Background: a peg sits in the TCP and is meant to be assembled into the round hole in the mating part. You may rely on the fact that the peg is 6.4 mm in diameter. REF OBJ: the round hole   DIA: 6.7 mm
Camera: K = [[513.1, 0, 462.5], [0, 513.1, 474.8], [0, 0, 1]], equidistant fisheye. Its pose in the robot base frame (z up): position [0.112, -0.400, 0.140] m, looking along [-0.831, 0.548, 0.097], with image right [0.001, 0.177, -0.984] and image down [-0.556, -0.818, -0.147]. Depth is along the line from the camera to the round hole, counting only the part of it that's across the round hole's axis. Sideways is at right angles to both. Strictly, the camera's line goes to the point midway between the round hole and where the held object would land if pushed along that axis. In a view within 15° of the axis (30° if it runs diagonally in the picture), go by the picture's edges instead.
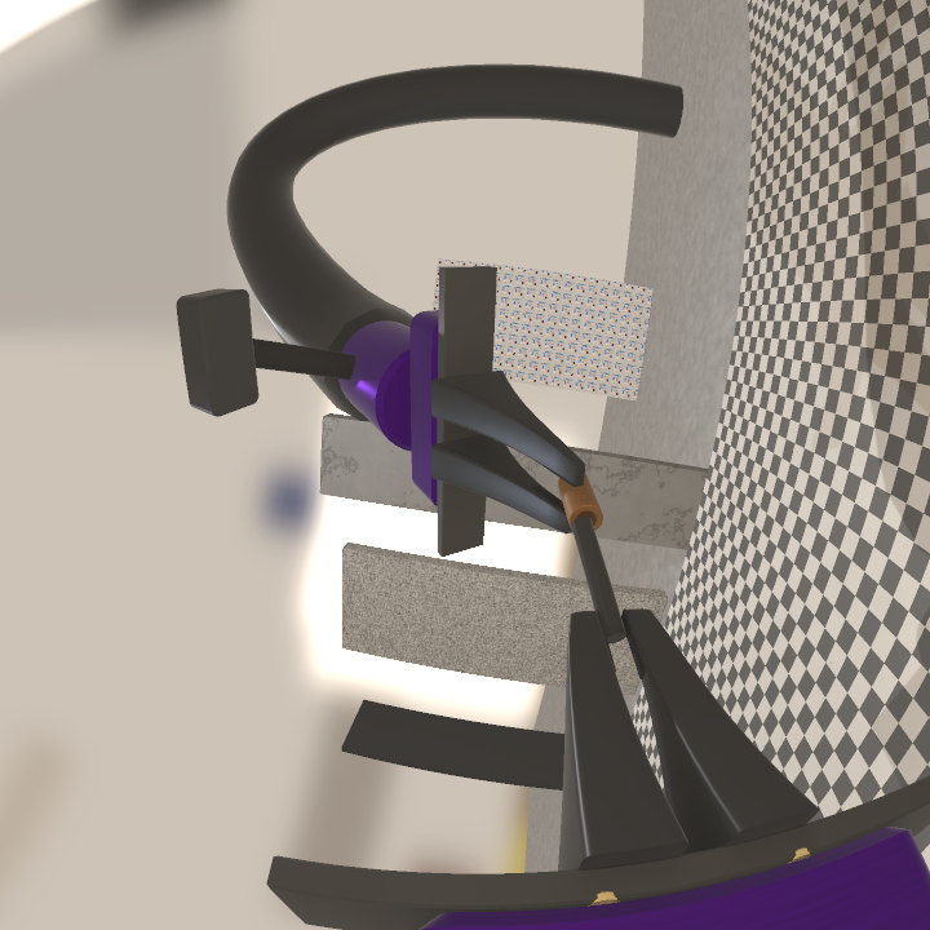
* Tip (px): [581, 522]
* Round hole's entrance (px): [586, 520]
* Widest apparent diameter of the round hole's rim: 22 px
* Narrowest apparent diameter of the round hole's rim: 18 px
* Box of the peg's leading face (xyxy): [571, 516, 591, 529]
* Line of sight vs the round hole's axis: 35 degrees
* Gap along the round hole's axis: 0.003 m
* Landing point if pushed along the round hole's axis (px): [579, 518]
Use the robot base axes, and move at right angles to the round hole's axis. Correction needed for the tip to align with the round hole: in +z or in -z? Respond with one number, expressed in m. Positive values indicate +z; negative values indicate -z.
-0.002
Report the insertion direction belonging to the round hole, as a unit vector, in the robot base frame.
[-0.48, 0.87, 0.14]
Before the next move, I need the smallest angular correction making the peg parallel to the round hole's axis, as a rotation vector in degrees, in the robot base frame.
[-7, -7, 20]
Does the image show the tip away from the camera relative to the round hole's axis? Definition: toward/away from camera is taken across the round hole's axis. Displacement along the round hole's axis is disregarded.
No
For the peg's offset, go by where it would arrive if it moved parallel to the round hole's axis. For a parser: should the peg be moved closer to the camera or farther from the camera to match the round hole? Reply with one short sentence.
It should be moved farther from the camera.
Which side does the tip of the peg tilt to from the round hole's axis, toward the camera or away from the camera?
Toward
